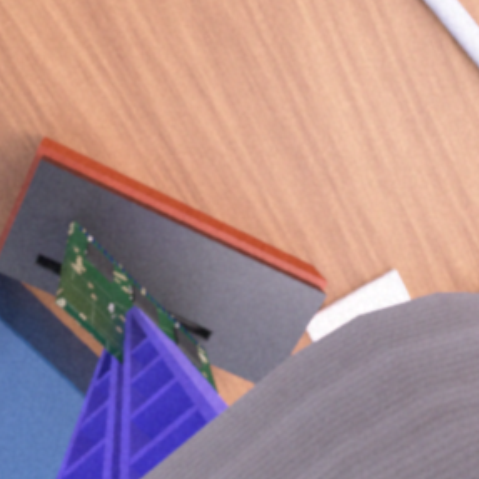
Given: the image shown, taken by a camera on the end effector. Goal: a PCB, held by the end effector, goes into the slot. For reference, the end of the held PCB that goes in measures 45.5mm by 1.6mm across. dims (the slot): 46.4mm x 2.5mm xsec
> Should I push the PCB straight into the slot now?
Not yet. Roll the PCB 20° counterclockwise, as seen from its rear end. Shift the PCB 3.8 mm left and 2.5 mm to the far side. Then slide it straight in.
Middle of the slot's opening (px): (125, 298)
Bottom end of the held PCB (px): (140, 289)
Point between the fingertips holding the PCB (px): (143, 335)
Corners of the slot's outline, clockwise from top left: (39, 254), (211, 332), (206, 340), (35, 264)
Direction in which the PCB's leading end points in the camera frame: [-0.02, -0.39, 0.92]
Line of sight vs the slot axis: 20°
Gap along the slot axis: 1.2 mm
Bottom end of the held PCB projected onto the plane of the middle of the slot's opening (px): (140, 287)
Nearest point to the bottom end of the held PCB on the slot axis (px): (125, 300)
